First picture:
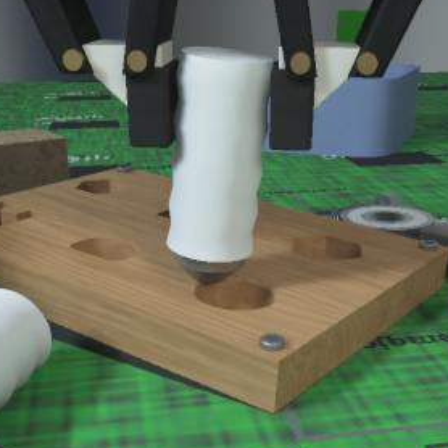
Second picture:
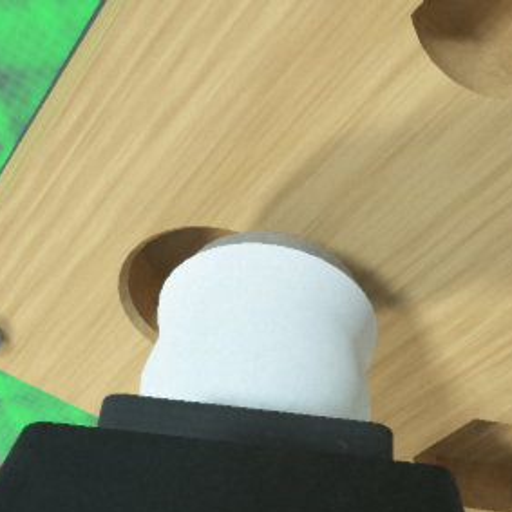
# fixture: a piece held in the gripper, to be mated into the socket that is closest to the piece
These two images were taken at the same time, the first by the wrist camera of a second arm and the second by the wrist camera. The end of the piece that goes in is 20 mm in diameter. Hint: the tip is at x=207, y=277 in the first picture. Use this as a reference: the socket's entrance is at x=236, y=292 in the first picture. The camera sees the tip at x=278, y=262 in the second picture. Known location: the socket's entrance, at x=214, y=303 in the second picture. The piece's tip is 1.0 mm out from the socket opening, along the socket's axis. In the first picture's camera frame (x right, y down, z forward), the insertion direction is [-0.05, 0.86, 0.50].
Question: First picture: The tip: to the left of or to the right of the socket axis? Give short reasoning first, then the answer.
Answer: Tip at x=207, y=277, socket at x=236, y=292
Gap along the axis ≈ 1.0 mm
Pushed straight in, it lands at x=207, y=280
Its miss has a component of 29.7 px to the left
Scale that way ≈ 3.59 px/mm
Offset = 29.7 / 3.59 = 8.3 mm
Final answer: left

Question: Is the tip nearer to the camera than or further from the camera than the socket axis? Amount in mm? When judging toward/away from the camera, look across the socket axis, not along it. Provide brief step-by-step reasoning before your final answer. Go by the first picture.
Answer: The first picture: tip at x=207, y=277, socket at x=236, y=292
The second picture: tip at x=278, y=262, socket at x=214, y=303
Let g be the gap along the axis, d the offset away from the first picture's camera, and s the offset to the right in the first picture
s ≈ -8.3 mm
In the first picture it looks 3.9 mm out along the axis: 0.92 g + 0.39 d + 0.01 s = 3.9
In the second picture it looks 6.3 mm across the axis (right is positive): 0.99 d + 0.17 s = 6.3
Solving: g = 1.0 mm, d = 7.8 mm
Final answer: further, 7.8 mm

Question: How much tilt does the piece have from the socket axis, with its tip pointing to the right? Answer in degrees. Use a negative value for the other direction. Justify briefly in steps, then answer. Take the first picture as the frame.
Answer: Tip at x=207, y=277
50 mm back along its center line: x=224, y=89
If it were straight, that would be at x=213, y=88
The difference has a component of 10.7 px to the right
At about 4.05 px/mm, that's 10.7 / 4.05 = 2.6 mm
Its tail end leans asin(2.6 / 50) = 3° that way, so its tip points to the left
Final answer: -3

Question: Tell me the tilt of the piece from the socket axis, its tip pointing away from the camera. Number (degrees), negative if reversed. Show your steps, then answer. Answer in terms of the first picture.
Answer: If it were straight, the piece would be seen about 68° from end-on
It's seen about 67° from end-on
Its tail end leans 68 - 67 = 1° nearer to the camera, so its tip points further from the camera
Final answer: 1
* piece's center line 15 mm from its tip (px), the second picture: x=262, y=365
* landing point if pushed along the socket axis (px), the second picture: x=279, y=256
